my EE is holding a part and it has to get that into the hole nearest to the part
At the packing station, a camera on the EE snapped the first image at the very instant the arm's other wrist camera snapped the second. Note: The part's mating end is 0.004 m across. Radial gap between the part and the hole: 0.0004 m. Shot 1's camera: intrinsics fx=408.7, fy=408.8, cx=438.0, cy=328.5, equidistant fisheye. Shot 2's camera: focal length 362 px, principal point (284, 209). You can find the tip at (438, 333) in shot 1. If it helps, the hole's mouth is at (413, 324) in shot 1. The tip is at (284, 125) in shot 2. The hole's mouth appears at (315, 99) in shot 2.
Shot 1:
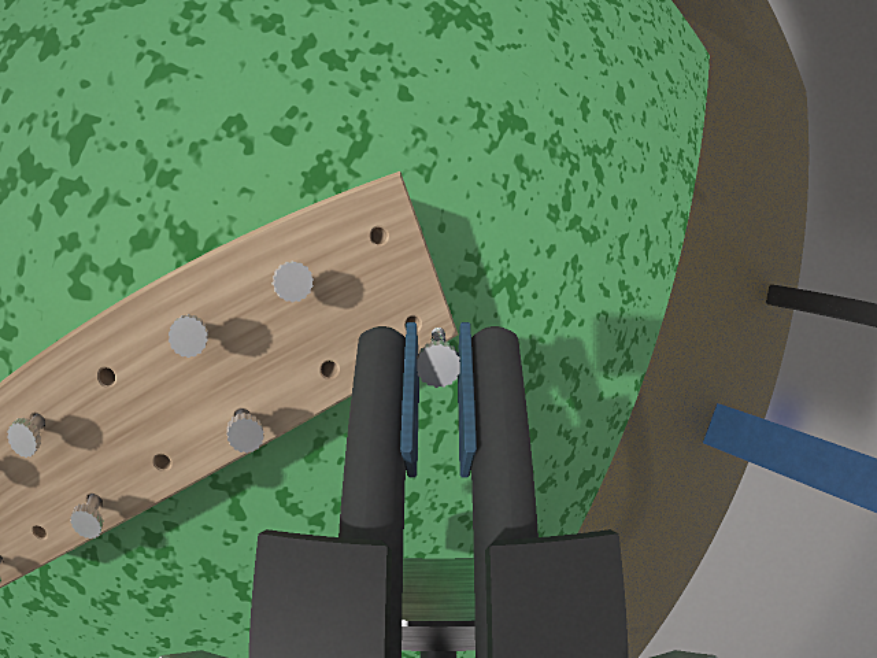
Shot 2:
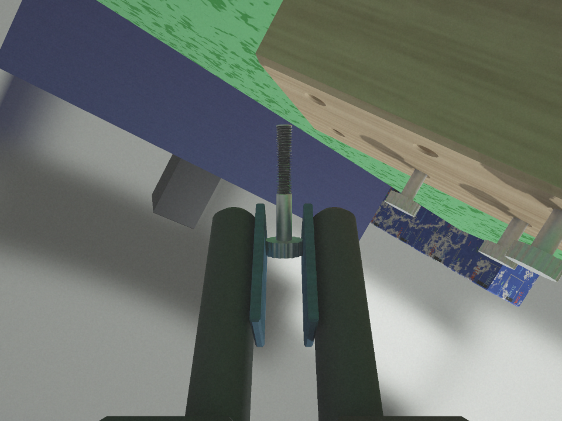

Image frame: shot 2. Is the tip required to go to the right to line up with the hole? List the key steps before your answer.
Tip at (284, 125), hole at (315, 99)
Gap along the axis ≈ 9.1 mm
Pushed straight in, it lands at (302, 91)
Its miss has a component of 15.1 px to the left
Scale that way ≈ 4.21 px/mm
Offset = 15.1 / 4.21 = 3.6 mm
Answer: Yes
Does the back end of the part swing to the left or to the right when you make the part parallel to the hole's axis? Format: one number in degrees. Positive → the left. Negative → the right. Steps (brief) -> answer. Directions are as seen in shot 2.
Tip at (284, 125)
30 mm back along its center line: (284, 248)
If it were straight, that would be at (225, 233)
The difference has a component of 58.5 px to the right
At about 4.04 px/mm, that's 58.5 / 4.04 = 14.5 mm
Its back end leans asin(14.5 / 30) = 29° that way, so its tip points to the left
Answer: 29
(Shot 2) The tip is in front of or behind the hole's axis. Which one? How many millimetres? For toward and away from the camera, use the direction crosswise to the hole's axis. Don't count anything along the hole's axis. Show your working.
Shot 2: tip at (284, 125), hole at (315, 99)
Shot 1: tip at (438, 333), hole at (413, 324)
Let g be the gap along the axis, d the offset away from shot 2's camera, and s the offset to the right in shot 2
s ≈ -3.6 mm
In shot 2 it looks 8.6 mm out along the axis: 0.98 g + 0.2 d = 8.6
In shot 1 it looks -0.2 mm across the axis (down is positive): -0.92 d + 0.4 s = -0.2
Solving: g = 9.1 mm, d = -1.3 mm
Answer: In front, 1.3 mm
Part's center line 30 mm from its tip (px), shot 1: (438, 364)
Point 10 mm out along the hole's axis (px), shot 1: (428, 330)
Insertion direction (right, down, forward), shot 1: [-0.48, -0.19, 0.86]
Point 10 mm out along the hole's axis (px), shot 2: (295, 136)
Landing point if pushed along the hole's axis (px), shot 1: (424, 327)
